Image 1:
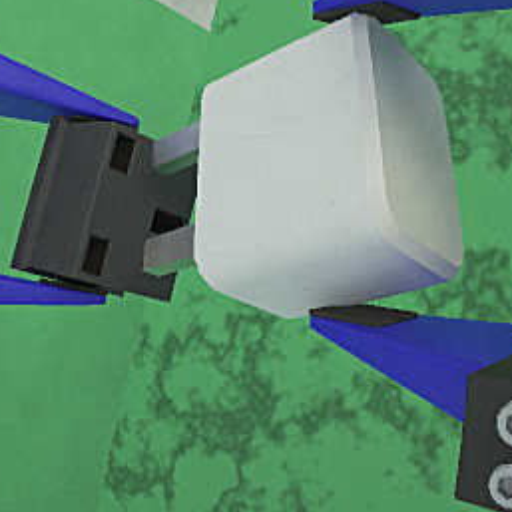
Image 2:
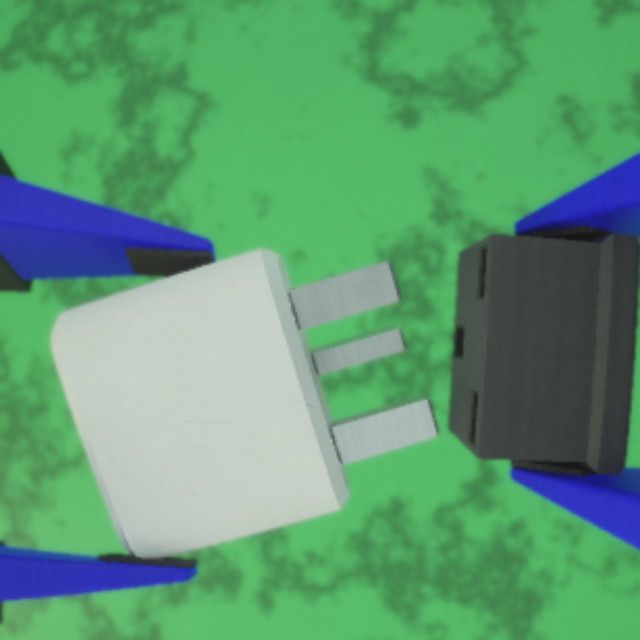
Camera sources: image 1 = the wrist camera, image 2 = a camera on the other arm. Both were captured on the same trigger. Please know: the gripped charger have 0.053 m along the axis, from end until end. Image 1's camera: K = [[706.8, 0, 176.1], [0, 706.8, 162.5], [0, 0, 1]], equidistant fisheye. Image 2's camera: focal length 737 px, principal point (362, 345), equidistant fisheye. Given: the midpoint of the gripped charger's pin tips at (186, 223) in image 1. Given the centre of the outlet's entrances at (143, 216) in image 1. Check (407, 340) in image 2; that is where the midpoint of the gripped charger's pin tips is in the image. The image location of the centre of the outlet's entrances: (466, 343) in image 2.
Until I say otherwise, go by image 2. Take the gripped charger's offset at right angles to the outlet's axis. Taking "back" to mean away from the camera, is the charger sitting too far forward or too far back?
too far back
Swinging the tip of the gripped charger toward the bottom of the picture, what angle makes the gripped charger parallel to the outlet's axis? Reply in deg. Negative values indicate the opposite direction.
19.8
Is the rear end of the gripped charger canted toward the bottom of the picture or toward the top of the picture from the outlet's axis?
down
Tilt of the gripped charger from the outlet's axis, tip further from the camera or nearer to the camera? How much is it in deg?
nearer, 0.3°
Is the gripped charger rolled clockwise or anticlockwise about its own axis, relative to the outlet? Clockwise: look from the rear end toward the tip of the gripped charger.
clockwise
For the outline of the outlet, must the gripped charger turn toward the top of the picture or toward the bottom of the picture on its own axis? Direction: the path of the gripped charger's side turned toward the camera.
up
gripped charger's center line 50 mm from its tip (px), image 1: (401, 147)
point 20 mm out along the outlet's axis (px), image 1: (210, 224)
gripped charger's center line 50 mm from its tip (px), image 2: (126, 423)
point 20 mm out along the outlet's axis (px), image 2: (344, 336)
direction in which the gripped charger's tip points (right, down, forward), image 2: [0.96, -0.29, 0.03]
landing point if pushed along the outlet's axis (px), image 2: (462, 344)
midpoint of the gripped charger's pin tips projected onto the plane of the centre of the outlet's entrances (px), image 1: (157, 219)
